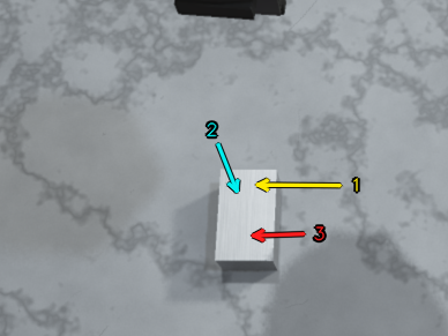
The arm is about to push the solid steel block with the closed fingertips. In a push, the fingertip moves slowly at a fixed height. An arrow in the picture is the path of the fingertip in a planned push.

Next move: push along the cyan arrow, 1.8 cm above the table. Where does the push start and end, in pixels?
From (218, 144) to (236, 190)

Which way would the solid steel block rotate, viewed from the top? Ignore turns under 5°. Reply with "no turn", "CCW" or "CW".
no turn
